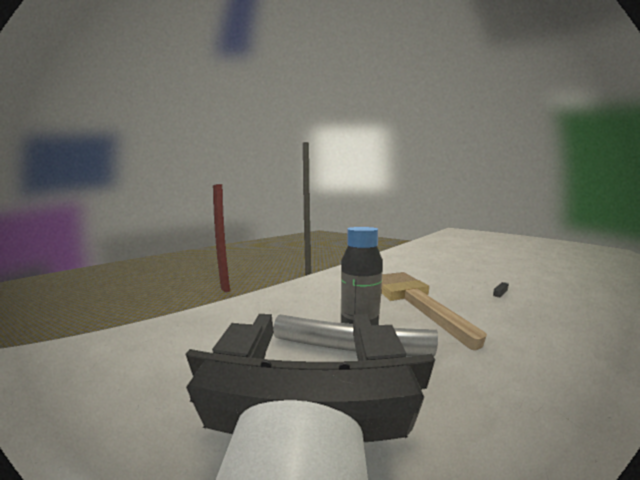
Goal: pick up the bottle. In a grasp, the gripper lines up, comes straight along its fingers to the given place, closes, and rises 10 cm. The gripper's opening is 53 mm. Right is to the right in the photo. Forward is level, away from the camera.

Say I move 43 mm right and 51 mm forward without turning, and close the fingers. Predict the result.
The fingers miss it, and close on air.

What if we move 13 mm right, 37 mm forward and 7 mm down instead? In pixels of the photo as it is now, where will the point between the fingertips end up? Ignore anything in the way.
[329, 308]

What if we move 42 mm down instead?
[314, 371]
